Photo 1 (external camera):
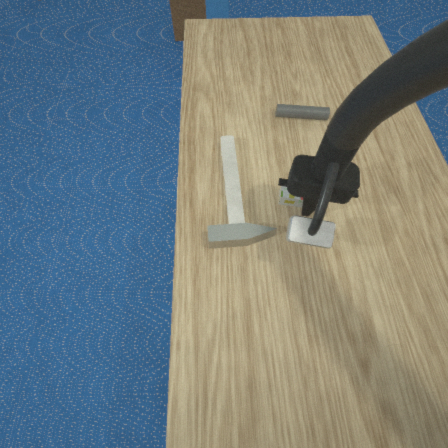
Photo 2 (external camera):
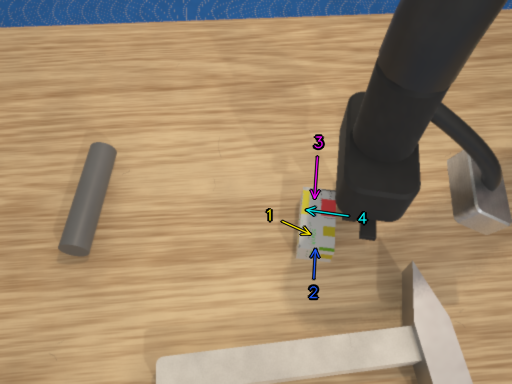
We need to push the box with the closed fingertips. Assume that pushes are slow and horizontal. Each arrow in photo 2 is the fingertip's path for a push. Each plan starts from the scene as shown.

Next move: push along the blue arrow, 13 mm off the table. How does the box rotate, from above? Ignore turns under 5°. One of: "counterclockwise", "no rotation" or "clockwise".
no rotation

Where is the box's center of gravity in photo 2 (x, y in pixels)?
[316, 223]

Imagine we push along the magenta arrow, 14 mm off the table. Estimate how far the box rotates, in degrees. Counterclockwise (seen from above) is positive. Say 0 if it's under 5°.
0
